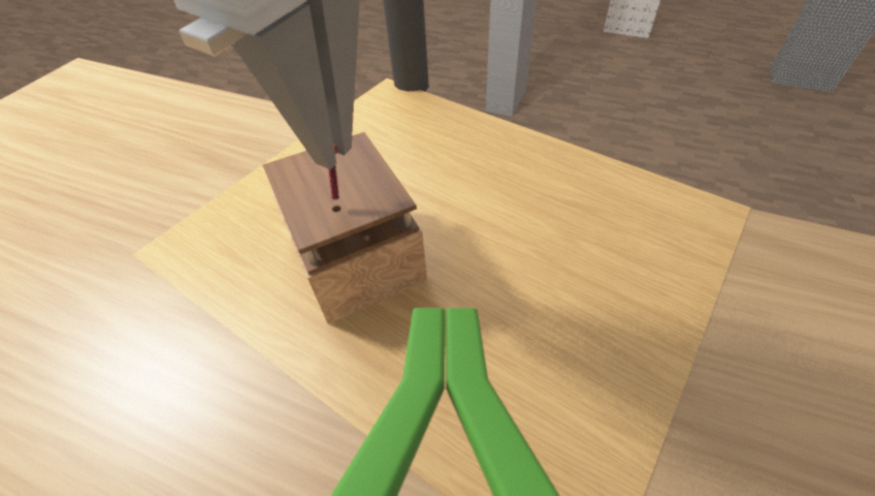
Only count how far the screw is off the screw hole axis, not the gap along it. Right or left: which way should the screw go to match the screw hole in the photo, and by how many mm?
Left, 1.0 mm
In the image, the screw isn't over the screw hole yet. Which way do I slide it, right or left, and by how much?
Left, 1.0 mm
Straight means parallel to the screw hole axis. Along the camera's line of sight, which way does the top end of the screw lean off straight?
Away from the camera
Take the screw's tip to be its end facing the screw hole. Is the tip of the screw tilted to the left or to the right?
The tip is tilted to the left.
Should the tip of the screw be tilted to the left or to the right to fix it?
The tip should be tilted to the right.
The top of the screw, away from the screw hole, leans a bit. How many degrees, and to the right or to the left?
9° to the right
